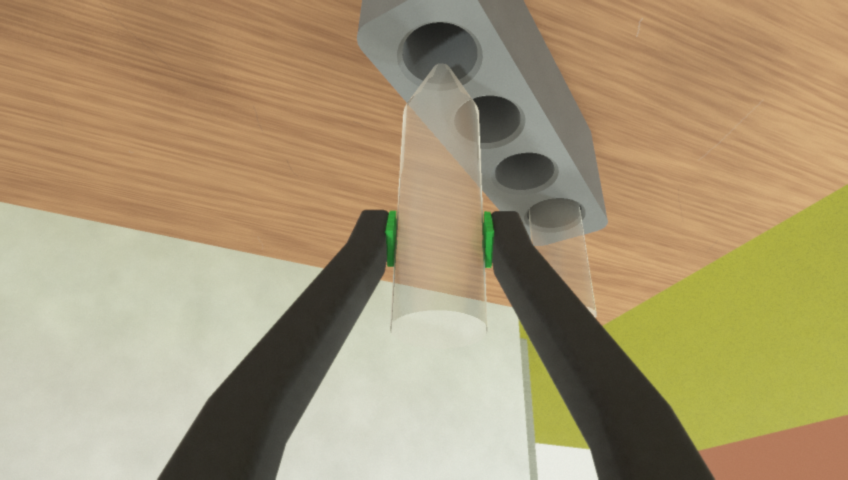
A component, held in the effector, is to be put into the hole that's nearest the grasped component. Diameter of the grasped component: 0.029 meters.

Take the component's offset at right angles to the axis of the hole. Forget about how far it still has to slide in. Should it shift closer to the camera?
Yes
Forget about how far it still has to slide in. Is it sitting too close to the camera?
No
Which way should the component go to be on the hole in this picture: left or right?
left
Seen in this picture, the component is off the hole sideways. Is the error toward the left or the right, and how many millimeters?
Toward the right, 0.8 mm
